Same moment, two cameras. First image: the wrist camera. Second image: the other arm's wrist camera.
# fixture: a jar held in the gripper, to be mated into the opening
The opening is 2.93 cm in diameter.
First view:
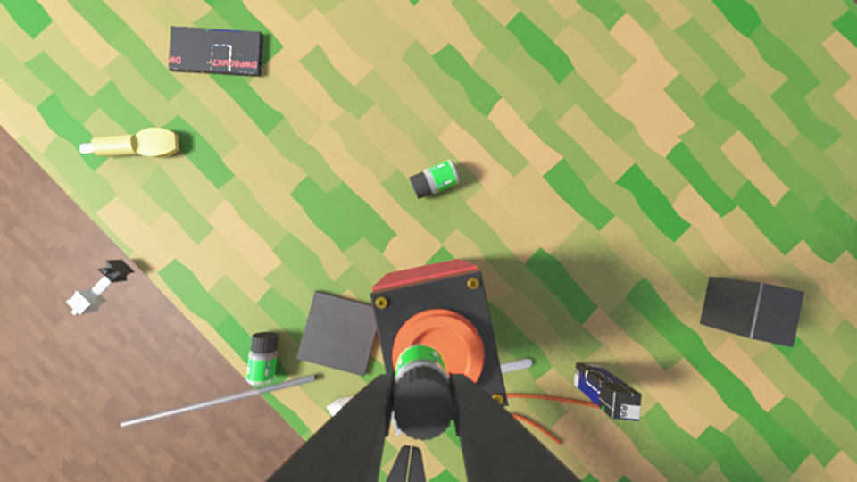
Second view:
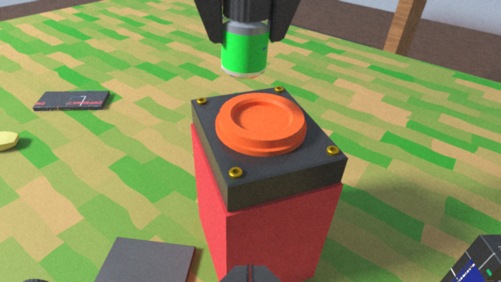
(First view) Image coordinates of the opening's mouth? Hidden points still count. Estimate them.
x=439, y=359
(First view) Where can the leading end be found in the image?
x=420, y=366
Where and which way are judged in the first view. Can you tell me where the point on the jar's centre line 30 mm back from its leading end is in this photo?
x=422, y=398
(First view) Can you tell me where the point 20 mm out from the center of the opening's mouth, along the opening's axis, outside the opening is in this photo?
x=442, y=375
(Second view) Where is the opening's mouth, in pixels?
x=261, y=114
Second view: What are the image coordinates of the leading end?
x=243, y=71
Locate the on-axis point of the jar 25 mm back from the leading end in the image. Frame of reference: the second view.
x=246, y=16
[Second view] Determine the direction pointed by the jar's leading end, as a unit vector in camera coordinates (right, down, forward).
[-0.06, 0.78, 0.62]
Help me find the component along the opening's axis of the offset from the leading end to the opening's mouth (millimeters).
21.9 mm
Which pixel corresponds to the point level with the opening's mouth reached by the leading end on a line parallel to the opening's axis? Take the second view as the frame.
x=242, y=110
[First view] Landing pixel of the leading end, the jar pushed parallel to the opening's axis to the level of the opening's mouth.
x=420, y=350
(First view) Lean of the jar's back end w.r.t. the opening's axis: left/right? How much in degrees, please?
right, 1 degree
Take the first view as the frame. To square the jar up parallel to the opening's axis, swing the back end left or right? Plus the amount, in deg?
left, 1 degree
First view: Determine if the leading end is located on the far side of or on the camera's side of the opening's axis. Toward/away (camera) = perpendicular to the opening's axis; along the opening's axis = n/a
camera's side
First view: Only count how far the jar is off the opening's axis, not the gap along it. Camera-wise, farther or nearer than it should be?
Nearer
